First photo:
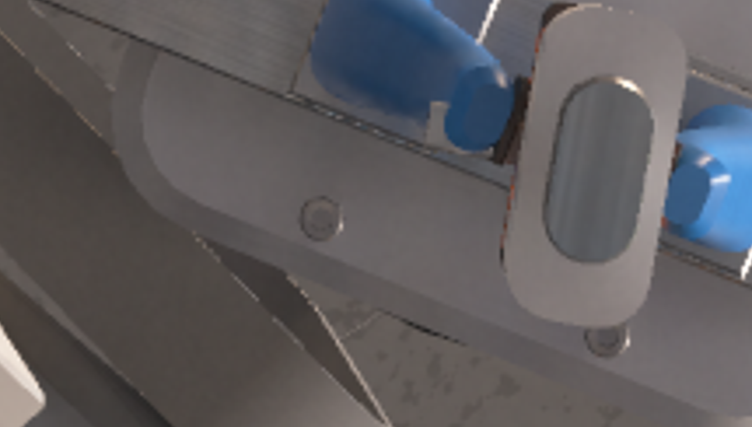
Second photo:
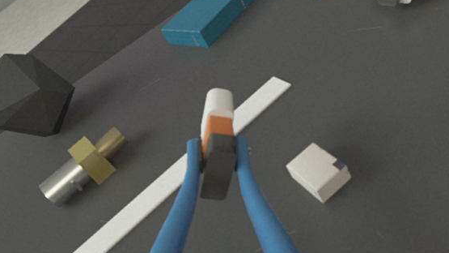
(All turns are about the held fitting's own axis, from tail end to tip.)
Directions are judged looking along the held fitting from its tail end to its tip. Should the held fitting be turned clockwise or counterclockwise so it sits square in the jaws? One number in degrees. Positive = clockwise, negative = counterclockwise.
-11.9
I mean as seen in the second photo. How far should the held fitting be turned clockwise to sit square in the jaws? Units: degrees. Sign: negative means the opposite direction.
-11.9
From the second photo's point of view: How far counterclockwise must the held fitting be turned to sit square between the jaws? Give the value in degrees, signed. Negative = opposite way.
+11.9
